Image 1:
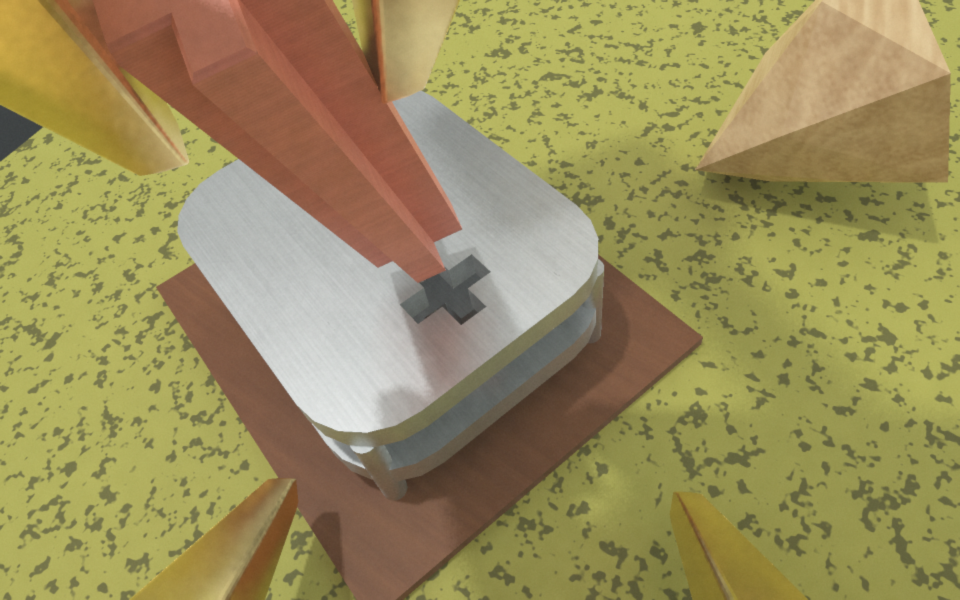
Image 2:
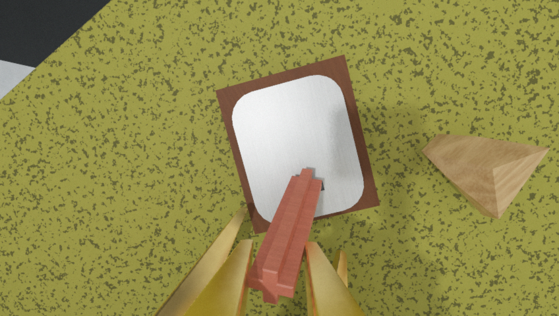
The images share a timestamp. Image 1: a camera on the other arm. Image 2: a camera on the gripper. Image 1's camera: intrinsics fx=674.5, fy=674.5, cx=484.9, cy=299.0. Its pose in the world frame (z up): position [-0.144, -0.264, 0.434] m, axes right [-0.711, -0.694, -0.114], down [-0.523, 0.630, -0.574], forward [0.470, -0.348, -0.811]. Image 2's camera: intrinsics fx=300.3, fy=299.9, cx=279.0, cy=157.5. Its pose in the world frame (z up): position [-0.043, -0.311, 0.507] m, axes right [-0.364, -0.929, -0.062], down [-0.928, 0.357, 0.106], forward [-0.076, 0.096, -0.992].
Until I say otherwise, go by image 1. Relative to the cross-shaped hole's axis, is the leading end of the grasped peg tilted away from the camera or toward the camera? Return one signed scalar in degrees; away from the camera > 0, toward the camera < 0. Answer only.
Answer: +23

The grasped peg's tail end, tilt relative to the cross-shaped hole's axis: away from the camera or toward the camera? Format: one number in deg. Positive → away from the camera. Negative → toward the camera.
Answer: -23

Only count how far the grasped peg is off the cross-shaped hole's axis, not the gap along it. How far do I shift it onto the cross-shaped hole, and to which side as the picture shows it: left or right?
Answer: 2.7 mm to the right

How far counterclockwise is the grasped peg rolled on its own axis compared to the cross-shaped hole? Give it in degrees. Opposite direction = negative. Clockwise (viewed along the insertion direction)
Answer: -19

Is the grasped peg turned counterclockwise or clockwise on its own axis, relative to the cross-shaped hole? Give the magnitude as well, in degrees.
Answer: 19° clockwise

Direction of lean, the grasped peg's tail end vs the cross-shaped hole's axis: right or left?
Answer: Left

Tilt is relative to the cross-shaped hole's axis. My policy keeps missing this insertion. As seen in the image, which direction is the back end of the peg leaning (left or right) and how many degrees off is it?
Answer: Left, 8 degrees

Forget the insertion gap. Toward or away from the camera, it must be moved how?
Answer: Toward the camera

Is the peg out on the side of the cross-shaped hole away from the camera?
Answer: Yes
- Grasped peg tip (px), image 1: [415, 236]
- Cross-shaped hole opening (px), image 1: [445, 288]
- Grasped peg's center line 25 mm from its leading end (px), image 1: [372, 187]
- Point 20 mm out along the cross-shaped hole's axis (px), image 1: [425, 215]
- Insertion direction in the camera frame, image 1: [0.11, 0.57, 0.81]
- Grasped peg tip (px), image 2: [306, 181]
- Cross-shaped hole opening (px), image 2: [309, 188]
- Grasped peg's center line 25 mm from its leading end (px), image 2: [297, 208]
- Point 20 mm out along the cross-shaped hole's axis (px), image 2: [310, 196]
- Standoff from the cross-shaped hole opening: 9.7 mm
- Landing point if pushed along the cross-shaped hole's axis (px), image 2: [306, 178]
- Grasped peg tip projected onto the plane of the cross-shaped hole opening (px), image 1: [425, 269]
